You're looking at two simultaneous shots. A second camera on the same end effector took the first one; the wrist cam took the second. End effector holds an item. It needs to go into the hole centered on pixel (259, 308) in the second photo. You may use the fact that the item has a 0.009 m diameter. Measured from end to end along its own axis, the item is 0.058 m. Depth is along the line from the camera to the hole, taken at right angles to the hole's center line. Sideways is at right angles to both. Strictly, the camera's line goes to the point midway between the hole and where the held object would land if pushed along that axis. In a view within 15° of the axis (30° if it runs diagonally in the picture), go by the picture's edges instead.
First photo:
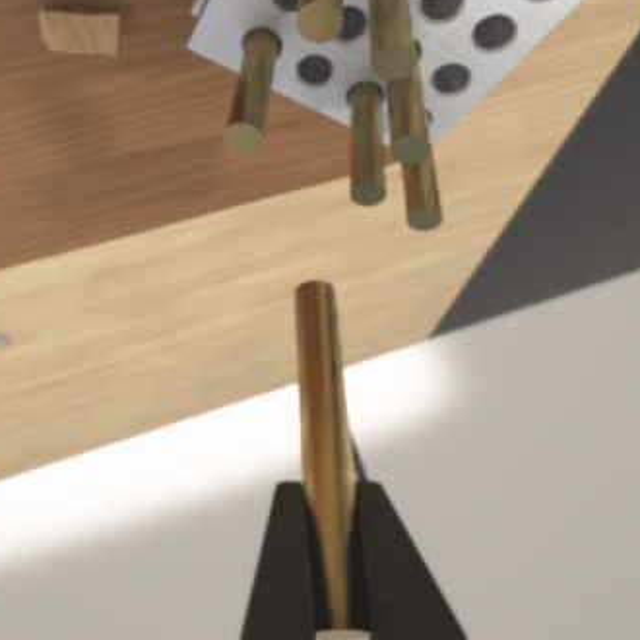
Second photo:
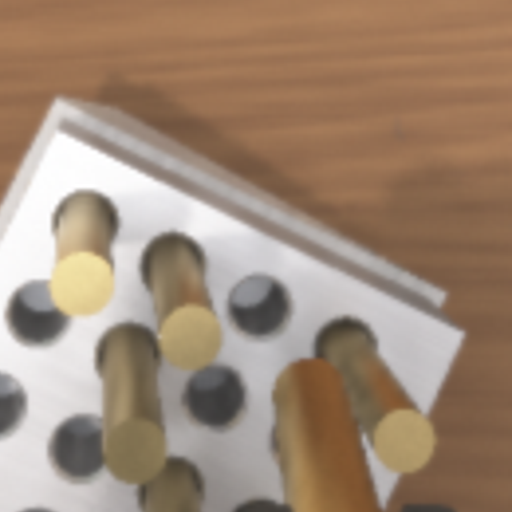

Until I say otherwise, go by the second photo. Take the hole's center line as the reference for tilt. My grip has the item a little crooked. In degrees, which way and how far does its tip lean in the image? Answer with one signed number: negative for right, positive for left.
-5.9°
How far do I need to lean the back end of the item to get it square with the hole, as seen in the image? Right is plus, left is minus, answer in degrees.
5.9°
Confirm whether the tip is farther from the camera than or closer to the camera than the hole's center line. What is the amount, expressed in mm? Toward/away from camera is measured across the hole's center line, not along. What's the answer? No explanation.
10.2 mm closer
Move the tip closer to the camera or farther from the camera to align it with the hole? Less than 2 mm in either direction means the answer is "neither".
Farther
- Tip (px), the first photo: (314, 292)
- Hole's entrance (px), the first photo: (315, 72)
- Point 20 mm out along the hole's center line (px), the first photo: (311, 115)
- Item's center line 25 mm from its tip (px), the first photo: (323, 406)
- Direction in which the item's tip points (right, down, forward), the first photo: [0.00, -0.70, 0.72]
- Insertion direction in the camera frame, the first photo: [0.10, -0.71, 0.70]
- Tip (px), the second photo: (310, 396)
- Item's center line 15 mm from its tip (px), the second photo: (321, 452)
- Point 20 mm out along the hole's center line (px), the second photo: (277, 345)
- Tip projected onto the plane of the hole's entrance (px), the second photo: (239, 252)
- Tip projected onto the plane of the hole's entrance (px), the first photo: (324, 99)
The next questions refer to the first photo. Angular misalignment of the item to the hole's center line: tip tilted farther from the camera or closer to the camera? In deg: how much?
1.1° farther
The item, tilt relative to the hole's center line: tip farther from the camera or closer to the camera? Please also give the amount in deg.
1.1° farther
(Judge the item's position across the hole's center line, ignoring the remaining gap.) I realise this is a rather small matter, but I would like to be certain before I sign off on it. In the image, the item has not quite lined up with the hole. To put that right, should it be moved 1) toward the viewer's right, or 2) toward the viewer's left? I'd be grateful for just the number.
2
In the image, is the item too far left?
No
